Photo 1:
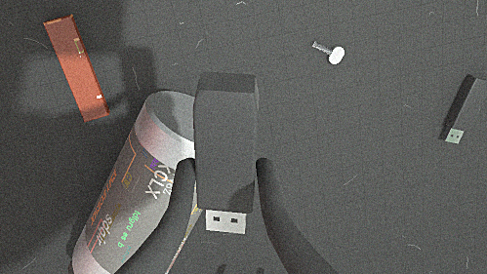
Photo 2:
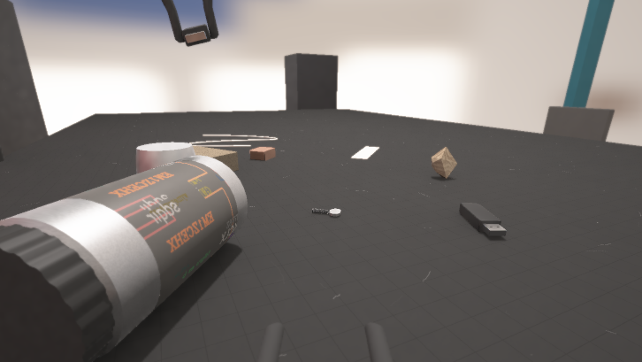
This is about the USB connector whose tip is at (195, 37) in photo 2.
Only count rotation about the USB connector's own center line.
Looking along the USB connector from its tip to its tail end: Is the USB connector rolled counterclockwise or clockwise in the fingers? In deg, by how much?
counterclockwise, 6°
